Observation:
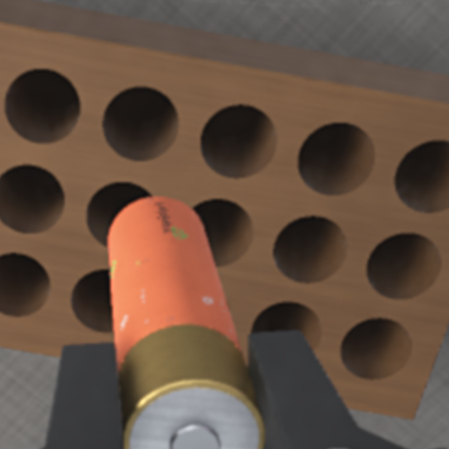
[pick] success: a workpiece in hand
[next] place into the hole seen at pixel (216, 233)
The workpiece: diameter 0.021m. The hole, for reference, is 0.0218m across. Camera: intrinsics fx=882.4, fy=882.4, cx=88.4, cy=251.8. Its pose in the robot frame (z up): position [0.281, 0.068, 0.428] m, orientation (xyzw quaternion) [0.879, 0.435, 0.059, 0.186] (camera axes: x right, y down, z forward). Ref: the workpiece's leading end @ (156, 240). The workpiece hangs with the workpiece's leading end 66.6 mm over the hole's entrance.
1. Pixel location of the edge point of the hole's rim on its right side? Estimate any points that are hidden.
(253, 228)

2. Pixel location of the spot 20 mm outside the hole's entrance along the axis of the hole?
(221, 259)

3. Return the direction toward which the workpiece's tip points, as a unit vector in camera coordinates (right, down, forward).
[-0.01, -0.43, 0.90]

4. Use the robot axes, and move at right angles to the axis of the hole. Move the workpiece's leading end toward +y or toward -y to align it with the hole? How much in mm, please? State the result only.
+y, 0.7 mm

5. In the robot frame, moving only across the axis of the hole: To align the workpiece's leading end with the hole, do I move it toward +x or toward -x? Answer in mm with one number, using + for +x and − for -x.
30.4

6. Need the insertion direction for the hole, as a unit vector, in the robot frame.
[0.00, 0.00, -1.00]

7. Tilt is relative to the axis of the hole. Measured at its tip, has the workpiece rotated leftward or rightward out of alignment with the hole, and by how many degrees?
Leftward, 3°

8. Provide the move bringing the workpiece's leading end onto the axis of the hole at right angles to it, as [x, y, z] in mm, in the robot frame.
[30.4, 0.7, 0.0]

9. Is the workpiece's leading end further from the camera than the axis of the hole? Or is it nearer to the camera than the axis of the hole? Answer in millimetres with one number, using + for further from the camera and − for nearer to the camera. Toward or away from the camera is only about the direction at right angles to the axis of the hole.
-26.4

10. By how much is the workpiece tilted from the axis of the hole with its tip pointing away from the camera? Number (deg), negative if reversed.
-4

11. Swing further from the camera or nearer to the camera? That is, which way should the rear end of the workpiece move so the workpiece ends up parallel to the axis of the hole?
Nearer

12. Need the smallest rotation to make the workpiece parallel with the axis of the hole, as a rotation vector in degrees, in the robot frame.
[1, -5, 0]

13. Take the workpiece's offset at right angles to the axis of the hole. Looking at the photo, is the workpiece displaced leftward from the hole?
Yes

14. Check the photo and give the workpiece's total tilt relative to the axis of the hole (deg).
5 deg
